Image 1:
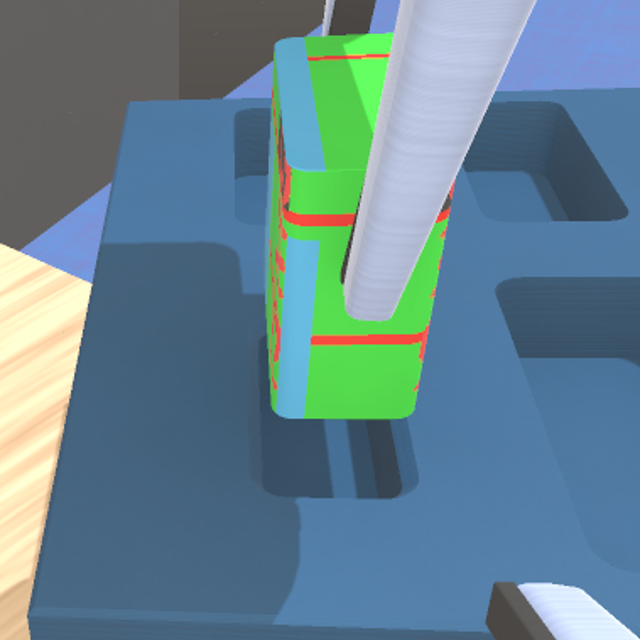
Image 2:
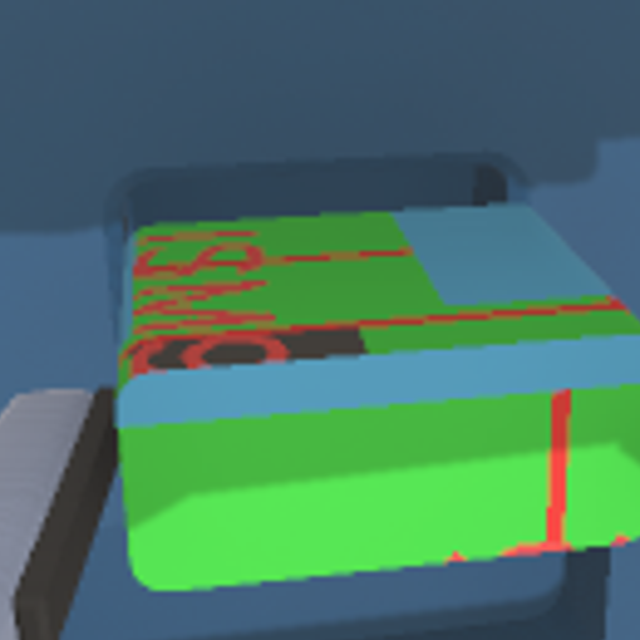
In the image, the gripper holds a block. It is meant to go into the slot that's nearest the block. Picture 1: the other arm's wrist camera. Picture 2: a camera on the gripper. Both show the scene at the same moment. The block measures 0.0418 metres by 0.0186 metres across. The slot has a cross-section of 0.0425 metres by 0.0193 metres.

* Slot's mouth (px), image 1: [324, 397]
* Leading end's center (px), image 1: [331, 330]
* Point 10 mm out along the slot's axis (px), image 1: [330, 342]
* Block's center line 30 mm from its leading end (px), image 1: [352, 128]
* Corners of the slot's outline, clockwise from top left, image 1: [258, 323], [374, 323], [406, 489], [264, 487]
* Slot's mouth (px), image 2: [324, 261]
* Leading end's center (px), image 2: [340, 301]
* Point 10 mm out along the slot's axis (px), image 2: [337, 294]
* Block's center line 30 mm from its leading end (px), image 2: [392, 437]
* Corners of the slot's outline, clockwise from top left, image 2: [120, 188], [513, 167], [507, 328], [133, 356]
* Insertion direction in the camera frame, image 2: [-0.19, -0.36, 0.91]
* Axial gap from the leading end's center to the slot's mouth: 12 mm
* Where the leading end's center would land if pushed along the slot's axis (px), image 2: [323, 261]
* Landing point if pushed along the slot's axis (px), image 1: [324, 397]
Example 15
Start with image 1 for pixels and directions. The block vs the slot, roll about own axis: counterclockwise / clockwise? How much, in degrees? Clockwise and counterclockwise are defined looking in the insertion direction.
Counterclockwise, 0.3 deg
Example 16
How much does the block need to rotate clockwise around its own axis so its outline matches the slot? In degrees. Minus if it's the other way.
0.3
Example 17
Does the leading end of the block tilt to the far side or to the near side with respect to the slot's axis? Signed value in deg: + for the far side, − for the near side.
0.9
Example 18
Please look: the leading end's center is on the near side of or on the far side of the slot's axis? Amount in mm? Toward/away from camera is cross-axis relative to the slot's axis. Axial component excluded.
0 mm
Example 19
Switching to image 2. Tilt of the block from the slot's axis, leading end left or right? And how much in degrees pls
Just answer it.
Right, 0.7 deg
